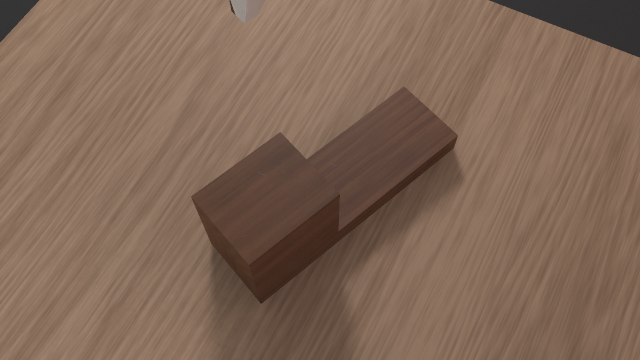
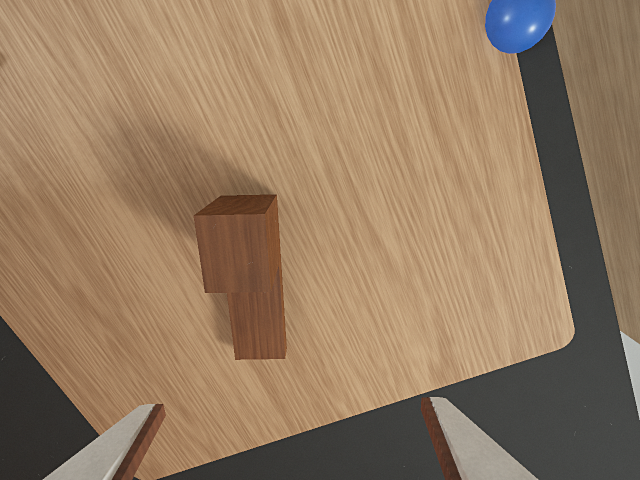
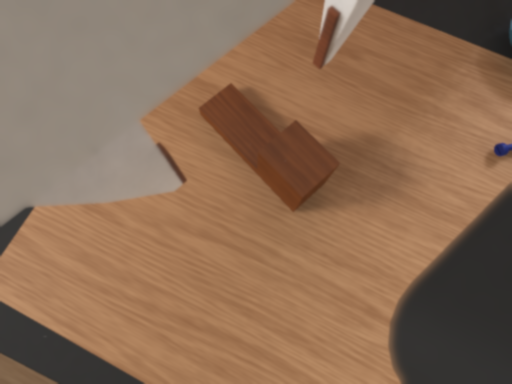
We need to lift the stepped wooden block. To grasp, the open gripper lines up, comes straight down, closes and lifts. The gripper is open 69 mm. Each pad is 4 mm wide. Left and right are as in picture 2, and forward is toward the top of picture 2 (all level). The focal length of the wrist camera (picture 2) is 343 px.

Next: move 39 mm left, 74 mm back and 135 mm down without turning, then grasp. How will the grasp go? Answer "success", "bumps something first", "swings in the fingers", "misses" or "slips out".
misses

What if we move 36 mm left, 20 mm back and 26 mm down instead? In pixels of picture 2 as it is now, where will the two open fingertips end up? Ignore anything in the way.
[104, 396] and [294, 392]
